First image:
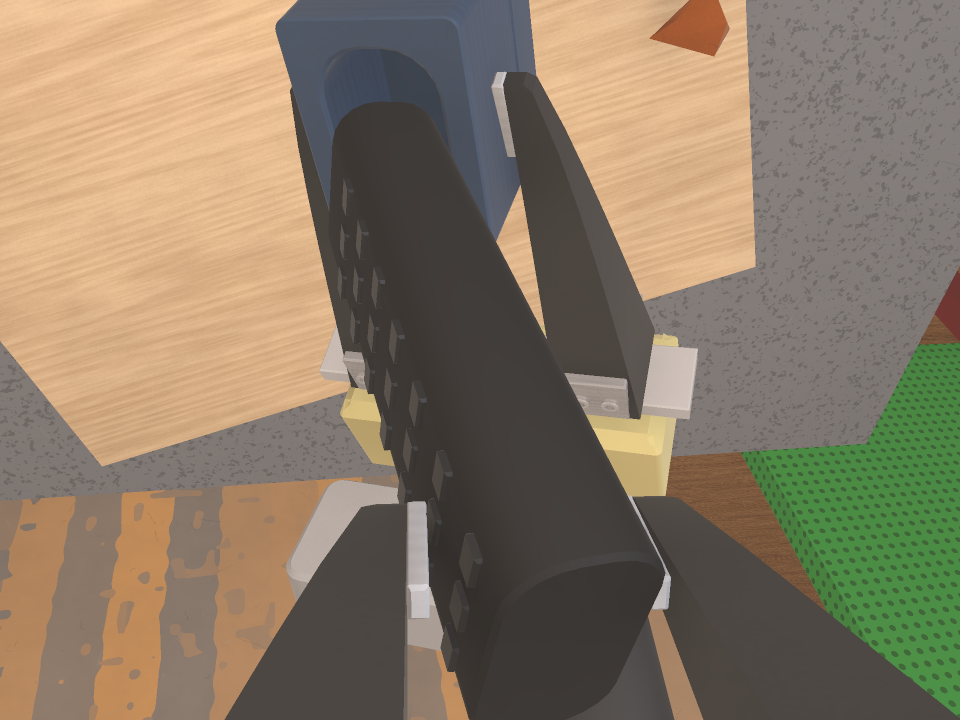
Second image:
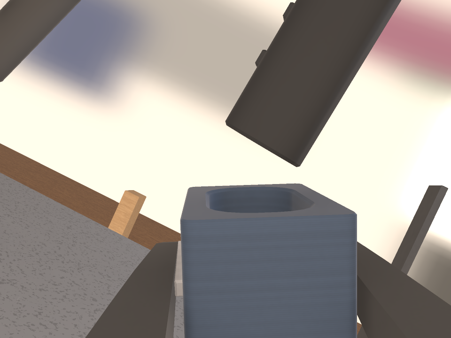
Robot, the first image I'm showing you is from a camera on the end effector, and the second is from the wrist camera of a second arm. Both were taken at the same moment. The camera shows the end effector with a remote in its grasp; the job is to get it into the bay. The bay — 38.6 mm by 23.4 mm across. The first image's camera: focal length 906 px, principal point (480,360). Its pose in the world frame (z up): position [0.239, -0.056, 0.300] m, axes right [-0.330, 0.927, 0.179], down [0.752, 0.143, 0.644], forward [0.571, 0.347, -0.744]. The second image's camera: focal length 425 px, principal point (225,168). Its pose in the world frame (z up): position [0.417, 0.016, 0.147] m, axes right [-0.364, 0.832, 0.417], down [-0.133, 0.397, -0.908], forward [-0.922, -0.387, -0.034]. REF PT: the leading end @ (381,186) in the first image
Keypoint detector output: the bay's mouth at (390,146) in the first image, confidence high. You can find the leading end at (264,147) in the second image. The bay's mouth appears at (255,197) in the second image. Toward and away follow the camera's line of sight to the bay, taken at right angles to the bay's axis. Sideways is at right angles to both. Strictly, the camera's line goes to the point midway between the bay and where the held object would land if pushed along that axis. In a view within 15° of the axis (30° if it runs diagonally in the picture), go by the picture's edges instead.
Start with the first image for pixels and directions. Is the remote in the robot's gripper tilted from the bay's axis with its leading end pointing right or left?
Left

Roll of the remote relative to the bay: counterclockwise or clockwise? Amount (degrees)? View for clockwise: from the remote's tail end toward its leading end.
Clockwise, 17°

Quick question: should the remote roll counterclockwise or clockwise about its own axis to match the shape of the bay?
Counterclockwise

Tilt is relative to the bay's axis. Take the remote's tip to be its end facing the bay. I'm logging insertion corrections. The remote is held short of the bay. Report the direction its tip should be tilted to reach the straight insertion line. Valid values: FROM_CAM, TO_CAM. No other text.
TO_CAM

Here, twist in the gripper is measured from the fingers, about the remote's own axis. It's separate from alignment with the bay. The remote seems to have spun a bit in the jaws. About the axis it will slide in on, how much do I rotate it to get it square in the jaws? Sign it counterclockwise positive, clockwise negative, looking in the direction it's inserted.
7°

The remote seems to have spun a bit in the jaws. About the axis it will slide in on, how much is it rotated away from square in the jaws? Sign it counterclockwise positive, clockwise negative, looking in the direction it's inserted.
-7°
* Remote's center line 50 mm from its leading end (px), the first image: (451,367)
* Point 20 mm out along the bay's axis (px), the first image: (353,205)
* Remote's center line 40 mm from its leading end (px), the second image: (349,5)
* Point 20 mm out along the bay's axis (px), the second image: (253,117)
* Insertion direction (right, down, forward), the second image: [0.03, 1.00, 0.09]
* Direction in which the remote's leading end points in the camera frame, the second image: [-0.51, 0.86, 0.08]
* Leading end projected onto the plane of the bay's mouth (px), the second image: (265,197)
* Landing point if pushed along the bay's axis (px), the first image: (403,150)

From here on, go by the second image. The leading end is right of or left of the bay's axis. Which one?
Right

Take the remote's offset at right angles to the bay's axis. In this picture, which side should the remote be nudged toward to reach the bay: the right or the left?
It should be nudged toward the left.

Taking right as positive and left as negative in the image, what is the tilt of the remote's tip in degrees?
-32°

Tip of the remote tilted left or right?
Left
